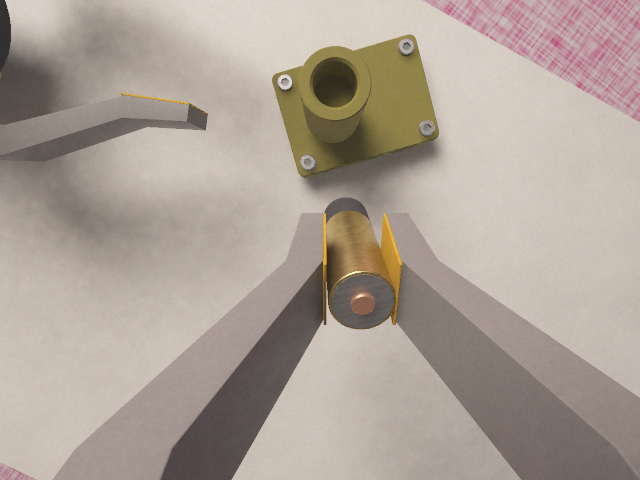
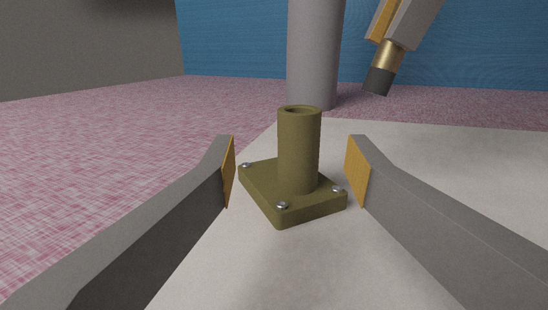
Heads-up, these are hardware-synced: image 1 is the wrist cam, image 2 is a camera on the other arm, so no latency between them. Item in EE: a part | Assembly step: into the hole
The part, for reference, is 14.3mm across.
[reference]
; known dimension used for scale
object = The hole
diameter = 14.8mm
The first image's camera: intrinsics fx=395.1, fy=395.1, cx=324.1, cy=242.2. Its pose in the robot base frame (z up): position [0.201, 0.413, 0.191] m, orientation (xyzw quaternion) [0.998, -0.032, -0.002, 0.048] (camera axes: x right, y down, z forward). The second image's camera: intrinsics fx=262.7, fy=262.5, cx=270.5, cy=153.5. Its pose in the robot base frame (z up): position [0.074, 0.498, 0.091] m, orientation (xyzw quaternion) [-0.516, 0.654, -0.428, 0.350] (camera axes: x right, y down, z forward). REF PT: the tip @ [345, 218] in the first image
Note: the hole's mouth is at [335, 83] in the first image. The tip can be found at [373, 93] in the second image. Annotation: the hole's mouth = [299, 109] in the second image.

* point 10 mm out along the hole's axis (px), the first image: [335, 73]
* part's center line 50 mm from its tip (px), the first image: [362, 302]
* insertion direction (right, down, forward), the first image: [0.00, -0.10, 1.00]
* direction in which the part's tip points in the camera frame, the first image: [-0.02, -0.40, 0.91]
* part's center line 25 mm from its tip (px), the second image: [392, 47]
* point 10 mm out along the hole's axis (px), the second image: [299, 90]
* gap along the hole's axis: 6.0 mm
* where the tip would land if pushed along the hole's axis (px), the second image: [371, 103]
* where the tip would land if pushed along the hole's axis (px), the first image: [344, 217]
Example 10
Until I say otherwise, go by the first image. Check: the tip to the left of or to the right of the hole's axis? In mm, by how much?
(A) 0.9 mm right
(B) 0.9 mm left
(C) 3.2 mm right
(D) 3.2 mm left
C
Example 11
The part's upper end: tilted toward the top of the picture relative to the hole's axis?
no
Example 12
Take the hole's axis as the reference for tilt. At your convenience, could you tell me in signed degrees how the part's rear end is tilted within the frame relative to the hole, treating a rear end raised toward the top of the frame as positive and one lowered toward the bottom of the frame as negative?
-18°
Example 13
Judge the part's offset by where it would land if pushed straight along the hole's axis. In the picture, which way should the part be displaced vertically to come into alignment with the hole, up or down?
Up
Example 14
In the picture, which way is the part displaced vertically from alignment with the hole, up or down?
Down
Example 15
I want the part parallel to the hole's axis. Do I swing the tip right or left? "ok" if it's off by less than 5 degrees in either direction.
ok
